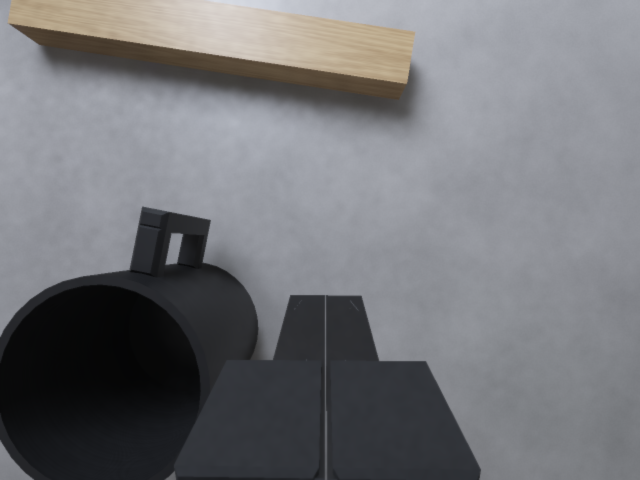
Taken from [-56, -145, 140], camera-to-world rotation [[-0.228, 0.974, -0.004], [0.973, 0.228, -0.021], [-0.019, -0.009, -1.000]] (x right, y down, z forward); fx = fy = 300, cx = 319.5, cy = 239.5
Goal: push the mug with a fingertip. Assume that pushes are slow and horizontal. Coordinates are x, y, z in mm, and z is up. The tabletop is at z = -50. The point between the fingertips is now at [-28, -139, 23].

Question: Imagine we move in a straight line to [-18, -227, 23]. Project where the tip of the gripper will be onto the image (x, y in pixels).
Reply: [101, 290]

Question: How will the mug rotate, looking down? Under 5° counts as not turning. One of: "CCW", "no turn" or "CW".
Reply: CCW

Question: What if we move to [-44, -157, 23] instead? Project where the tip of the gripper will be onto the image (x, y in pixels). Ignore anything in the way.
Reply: [289, 265]

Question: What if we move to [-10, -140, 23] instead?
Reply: [312, 361]

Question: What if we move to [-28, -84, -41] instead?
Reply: [415, 312]

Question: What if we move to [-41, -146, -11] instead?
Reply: [317, 271]
